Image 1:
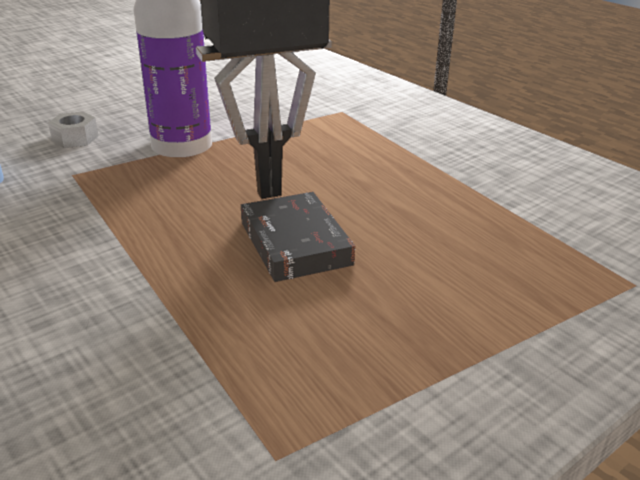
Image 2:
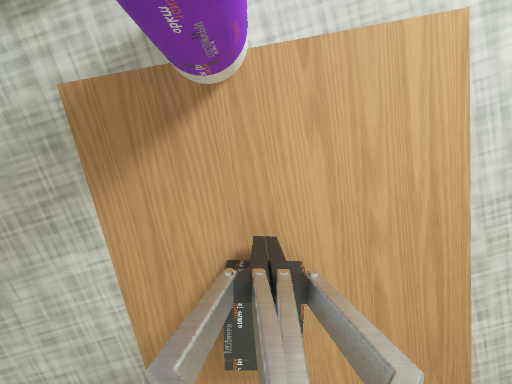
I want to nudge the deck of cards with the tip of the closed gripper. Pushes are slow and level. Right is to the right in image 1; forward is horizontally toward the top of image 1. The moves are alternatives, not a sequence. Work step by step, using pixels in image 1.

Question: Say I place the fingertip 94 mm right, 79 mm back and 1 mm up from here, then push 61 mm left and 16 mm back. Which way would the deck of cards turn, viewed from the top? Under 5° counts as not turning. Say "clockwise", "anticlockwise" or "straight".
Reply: Center of mass: (295, 233)
Path: (390, 246) to (307, 257)
Looking along the push, its line passes 38 mm left of the center of mass.
Pushing on the left turns it clockwise.
Answer: clockwise

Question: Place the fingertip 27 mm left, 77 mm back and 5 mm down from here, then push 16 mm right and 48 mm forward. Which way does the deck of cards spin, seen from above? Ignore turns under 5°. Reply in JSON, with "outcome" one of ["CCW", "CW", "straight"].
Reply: Center of mass: (295, 233)
Path: (227, 250) to (253, 217)
Looking along the push, its line passes 41 mm left of the center of mass.
Pushing on the left turns it clockwise.
Answer: {"outcome": "CW"}

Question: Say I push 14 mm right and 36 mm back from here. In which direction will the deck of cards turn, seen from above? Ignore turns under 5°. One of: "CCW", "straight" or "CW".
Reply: Center of mass: (295, 233)
Path: (269, 194) to (284, 216)
Looking along the push, its line passes 1 mm right of the center of mass.
That leaves almost no lever to turn it.
Answer: straight
